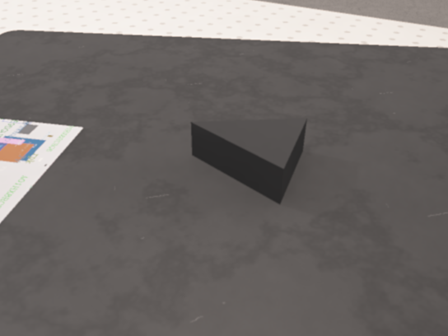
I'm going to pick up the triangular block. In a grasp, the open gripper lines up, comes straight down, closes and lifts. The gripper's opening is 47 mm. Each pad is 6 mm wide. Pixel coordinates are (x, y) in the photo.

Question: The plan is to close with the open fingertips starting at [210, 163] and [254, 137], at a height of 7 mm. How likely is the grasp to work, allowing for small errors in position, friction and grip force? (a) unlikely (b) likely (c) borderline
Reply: c
